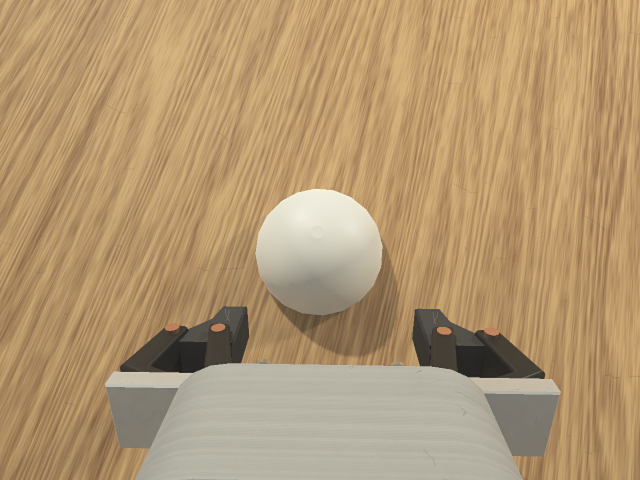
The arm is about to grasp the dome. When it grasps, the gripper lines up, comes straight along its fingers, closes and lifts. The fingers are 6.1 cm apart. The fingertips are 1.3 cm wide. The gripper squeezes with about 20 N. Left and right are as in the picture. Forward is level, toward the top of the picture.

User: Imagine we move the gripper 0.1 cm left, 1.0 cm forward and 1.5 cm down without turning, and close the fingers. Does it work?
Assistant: No.

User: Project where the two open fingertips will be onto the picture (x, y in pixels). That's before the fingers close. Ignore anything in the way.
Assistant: (254, 302) and (403, 304)

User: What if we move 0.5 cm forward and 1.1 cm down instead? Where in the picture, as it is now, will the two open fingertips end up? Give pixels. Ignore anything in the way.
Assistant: (253, 311) and (407, 313)

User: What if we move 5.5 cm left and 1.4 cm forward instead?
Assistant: (106, 284) and (264, 286)

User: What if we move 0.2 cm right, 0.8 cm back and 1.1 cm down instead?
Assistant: (257, 345) and (415, 348)
